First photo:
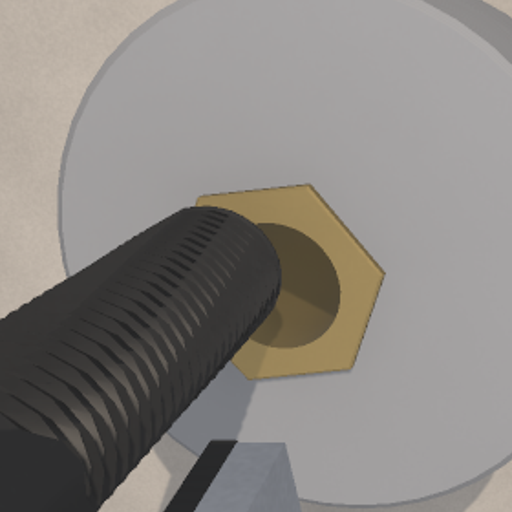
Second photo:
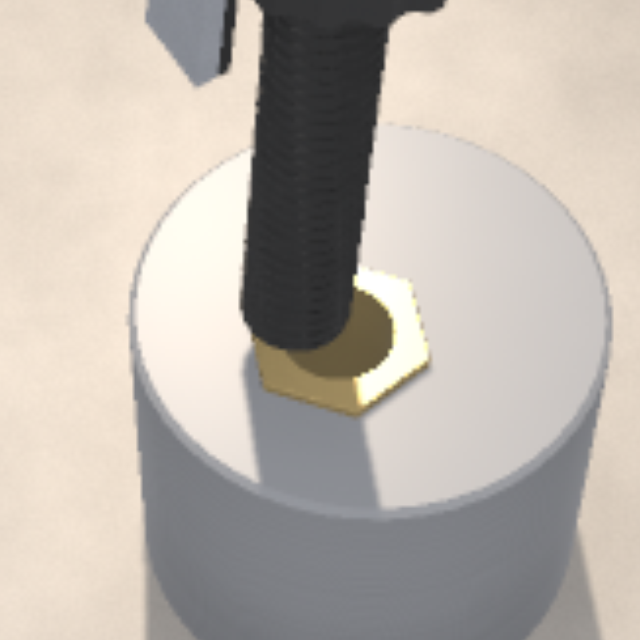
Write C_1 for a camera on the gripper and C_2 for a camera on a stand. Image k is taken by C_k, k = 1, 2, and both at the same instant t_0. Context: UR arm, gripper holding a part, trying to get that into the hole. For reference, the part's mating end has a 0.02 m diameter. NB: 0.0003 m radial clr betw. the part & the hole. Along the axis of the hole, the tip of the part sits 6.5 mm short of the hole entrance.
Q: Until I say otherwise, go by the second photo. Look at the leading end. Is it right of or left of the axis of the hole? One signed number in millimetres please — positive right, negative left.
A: -7.7
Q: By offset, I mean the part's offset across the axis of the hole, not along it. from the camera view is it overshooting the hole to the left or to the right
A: to the left
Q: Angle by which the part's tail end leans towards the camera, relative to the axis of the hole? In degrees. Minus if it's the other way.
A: -1
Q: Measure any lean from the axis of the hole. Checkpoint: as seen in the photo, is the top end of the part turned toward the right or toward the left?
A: right
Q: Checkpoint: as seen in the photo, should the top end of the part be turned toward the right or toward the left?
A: left
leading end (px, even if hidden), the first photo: (218, 268)
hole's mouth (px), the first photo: (276, 287)
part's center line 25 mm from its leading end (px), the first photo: (163, 315)
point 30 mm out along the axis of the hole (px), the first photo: (209, 341)
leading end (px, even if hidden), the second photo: (295, 309)
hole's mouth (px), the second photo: (337, 331)
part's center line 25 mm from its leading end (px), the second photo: (304, 221)
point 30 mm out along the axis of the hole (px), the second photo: (341, 229)
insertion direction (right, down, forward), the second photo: [-0.01, 0.54, 0.84]
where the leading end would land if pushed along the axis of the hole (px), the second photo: (294, 330)
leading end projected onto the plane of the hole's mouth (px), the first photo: (232, 259)
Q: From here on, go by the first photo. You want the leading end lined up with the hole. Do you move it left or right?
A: right
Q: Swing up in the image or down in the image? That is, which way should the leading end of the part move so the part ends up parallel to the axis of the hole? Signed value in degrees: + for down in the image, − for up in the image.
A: 1
